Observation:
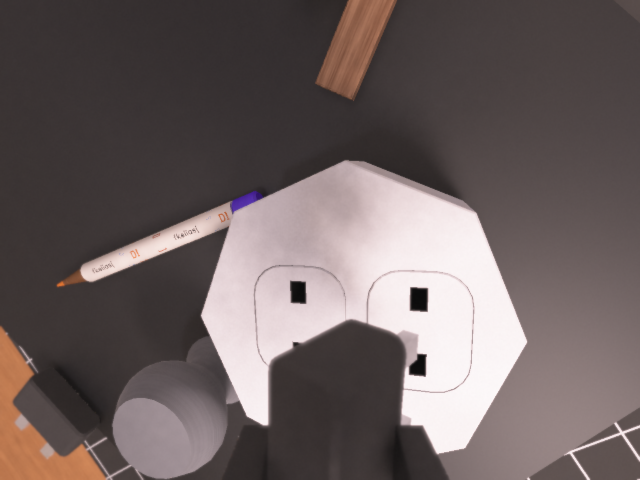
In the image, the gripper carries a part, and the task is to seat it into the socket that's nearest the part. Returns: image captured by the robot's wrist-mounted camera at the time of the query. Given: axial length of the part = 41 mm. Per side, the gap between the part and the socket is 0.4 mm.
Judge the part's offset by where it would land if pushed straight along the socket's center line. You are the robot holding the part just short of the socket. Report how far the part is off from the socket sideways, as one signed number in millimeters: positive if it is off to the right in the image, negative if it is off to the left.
-2.1 mm
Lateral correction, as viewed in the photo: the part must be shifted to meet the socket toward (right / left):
Right
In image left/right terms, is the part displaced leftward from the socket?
Yes
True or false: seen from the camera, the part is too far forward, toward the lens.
False
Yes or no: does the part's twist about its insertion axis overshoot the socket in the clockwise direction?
Yes
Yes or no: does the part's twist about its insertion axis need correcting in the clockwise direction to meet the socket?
No
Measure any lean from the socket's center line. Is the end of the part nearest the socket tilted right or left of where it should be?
right
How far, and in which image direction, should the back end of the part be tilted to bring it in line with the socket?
24° to the right
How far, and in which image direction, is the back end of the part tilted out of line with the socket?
24° to the left
